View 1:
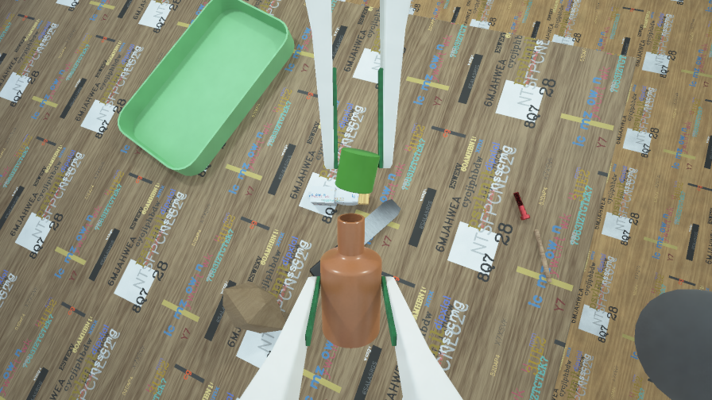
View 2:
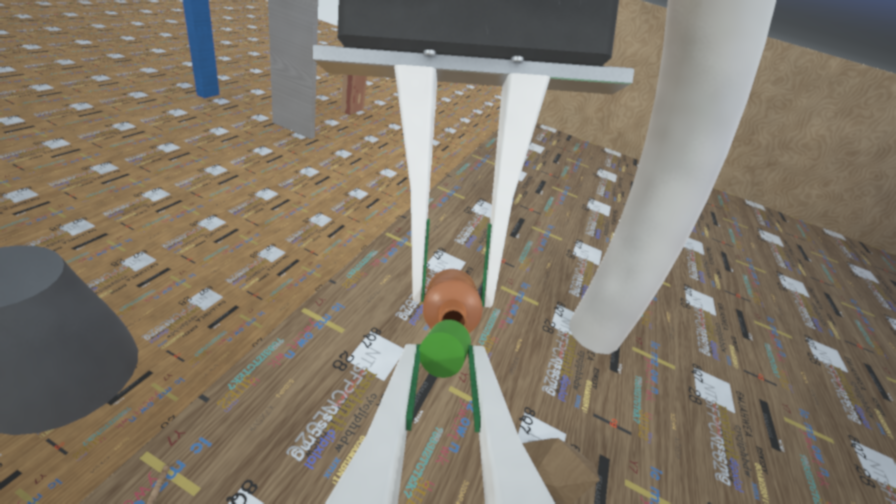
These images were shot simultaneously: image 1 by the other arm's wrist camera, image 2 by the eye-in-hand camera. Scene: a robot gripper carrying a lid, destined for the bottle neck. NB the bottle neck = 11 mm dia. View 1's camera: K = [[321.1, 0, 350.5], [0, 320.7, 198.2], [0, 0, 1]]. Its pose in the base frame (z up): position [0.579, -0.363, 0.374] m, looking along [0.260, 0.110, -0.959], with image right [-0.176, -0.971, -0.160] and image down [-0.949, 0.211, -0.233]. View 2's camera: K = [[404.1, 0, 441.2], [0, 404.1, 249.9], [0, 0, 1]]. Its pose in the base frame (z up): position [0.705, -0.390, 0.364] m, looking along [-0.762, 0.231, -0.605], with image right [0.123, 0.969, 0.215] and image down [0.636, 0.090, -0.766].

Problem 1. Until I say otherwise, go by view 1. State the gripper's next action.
Swing the lid's tail end 11 deg left, pivoting on its leading end. Shift the lid 1 mm left and 4 mm closer to the camera. Then slide it straight on.
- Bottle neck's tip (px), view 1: (351, 217)
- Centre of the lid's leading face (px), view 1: (353, 187)
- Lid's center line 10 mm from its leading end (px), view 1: (358, 163)
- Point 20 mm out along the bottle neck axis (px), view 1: (351, 168)
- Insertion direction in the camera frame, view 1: [0.00, 0.95, 0.31]
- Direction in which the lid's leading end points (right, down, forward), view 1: [-0.19, 0.94, 0.28]
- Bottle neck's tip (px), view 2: (453, 321)
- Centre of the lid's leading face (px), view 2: (449, 340)
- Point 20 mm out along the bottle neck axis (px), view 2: (454, 338)
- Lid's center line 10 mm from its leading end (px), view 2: (444, 350)
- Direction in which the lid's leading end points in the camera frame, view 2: [0.21, -0.11, 0.97]
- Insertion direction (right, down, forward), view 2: [0.01, -0.10, 0.99]
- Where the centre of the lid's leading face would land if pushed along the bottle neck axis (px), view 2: (449, 330)
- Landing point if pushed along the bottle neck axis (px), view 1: (353, 214)
